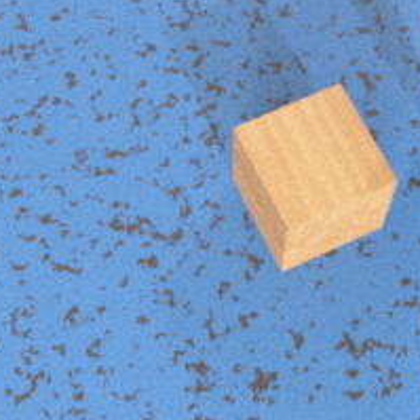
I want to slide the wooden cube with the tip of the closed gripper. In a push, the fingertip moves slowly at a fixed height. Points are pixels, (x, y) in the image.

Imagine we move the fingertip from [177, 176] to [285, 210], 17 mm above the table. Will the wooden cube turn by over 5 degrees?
Yes.
